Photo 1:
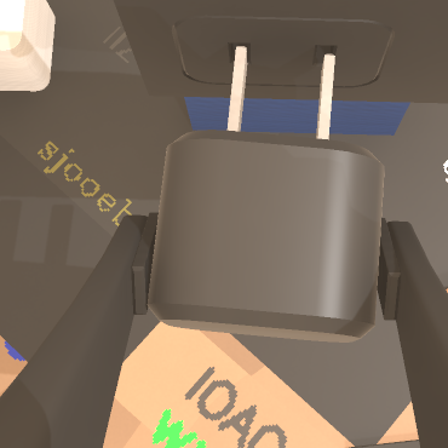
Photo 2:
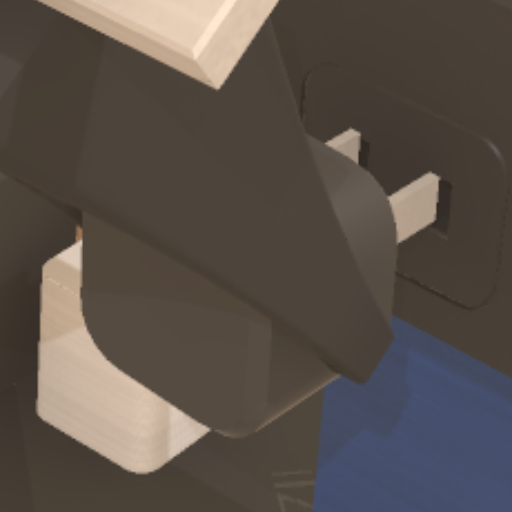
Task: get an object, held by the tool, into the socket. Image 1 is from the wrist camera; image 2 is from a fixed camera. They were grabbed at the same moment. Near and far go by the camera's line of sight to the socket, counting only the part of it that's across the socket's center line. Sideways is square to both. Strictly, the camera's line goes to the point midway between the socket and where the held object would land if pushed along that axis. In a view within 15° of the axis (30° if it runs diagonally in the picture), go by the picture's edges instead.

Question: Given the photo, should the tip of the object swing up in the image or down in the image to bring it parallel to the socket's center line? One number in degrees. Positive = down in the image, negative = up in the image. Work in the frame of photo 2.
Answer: -2
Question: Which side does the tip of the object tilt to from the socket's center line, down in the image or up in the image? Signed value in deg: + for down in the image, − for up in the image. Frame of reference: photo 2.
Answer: 2
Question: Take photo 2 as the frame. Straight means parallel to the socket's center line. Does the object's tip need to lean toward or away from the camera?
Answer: It needs to lean away from the camera.
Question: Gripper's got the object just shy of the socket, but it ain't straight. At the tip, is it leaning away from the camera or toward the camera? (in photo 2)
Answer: Toward
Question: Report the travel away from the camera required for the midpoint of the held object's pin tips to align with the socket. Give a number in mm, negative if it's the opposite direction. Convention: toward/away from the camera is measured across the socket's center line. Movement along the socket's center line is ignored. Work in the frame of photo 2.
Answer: 2.5
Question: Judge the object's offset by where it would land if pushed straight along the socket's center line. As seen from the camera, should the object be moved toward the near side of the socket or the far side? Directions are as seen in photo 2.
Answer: far
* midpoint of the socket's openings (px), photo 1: (282, 55)
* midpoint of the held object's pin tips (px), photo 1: (285, 57)
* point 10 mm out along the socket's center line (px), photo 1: (280, 118)
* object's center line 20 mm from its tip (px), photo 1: (272, 189)
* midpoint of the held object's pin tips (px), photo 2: (394, 172)
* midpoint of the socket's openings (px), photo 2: (397, 185)
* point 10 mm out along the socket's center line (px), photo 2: (347, 219)
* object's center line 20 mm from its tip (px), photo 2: (282, 239)
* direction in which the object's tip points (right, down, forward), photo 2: [0.66, -0.30, 0.69]
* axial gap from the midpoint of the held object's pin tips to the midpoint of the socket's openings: 1.5 mm
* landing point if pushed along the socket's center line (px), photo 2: (402, 167)
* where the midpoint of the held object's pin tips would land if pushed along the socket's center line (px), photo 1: (285, 47)
